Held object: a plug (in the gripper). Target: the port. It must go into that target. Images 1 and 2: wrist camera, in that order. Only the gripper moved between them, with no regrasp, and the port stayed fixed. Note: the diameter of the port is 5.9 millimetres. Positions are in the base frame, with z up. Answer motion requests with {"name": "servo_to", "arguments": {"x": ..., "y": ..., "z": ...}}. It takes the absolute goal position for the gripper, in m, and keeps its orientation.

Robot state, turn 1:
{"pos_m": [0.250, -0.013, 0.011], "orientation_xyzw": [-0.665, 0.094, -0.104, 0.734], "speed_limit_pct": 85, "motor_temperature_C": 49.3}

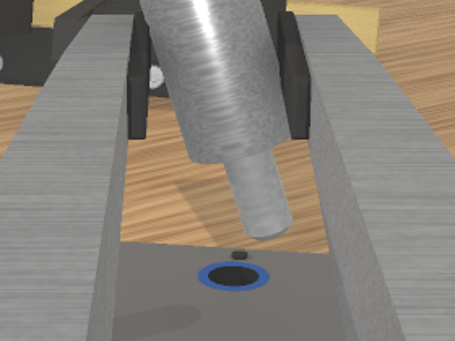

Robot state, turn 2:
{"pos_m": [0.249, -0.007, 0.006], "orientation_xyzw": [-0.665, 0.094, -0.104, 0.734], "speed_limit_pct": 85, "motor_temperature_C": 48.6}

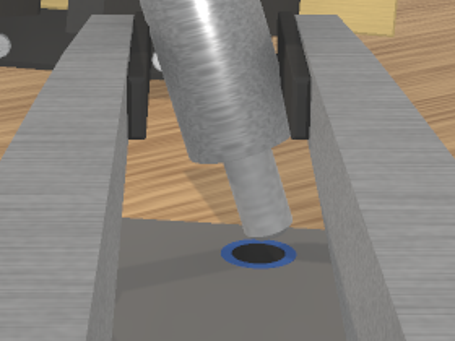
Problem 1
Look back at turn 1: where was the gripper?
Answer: [0.250, -0.013, 0.011]

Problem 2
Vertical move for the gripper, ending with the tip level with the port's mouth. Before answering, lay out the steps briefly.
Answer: Now at [0.249, -0.007, 0.006]
Move by [0.000, 0.000, -0.002]
x: 0.249 + 0.000 = 0.249
y: -0.007 + 0.000 = -0.007
z: 0.006 - 0.002 = 0.004
Answer: {"name": "servo_to", "arguments": {"x": 0.249, "y": -0.007, "z": 0.004}}

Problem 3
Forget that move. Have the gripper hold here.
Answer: {"name": "servo_to", "arguments": {"x": 0.249, "y": -0.007, "z": 0.006}}
